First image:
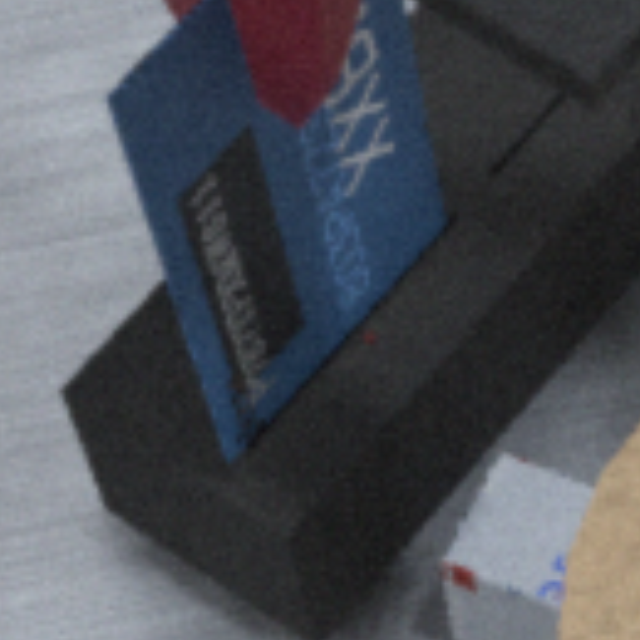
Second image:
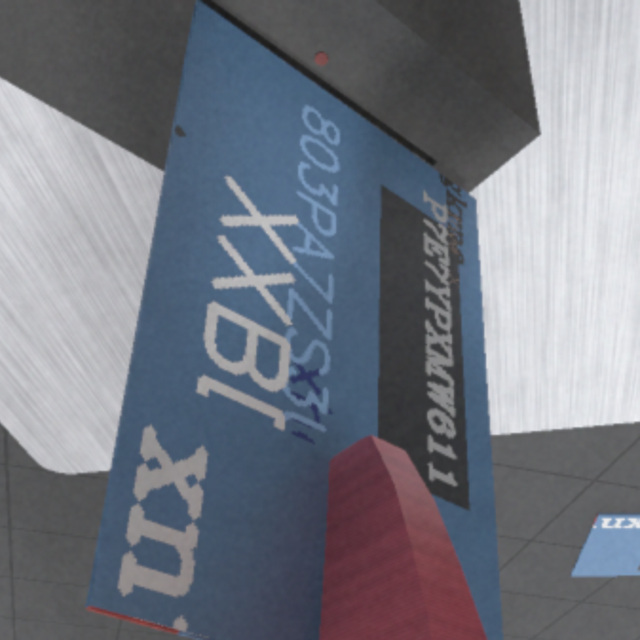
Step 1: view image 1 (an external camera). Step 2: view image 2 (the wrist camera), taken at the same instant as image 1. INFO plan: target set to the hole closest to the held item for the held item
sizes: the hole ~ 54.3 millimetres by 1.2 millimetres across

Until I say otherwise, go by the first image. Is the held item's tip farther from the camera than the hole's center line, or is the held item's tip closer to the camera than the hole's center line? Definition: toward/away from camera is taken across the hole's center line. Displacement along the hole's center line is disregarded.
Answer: Closer
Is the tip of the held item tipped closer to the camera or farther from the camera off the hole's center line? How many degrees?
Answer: Closer, 1.4 deg
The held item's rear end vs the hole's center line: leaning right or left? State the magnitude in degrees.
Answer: Left, 1.3 deg
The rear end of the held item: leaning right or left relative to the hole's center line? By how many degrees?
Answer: Left, 1.3 deg
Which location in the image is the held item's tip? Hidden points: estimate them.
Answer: [338, 340]
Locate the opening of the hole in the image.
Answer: [353, 328]
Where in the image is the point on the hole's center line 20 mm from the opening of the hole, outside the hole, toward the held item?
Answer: [338, 255]
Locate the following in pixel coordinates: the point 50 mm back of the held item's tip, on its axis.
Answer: [286, 137]
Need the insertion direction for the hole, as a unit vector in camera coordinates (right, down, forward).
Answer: [0.00, 0.37, 0.93]
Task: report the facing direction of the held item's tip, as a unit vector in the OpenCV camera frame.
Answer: [0.02, 0.39, 0.92]
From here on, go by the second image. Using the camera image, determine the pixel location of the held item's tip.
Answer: [350, 111]
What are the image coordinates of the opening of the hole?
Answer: [307, 73]
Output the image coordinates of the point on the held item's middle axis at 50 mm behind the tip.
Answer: [339, 385]
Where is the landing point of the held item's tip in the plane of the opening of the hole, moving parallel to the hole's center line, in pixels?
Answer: [350, 83]
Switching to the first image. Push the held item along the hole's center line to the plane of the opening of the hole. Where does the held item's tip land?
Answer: [343, 363]
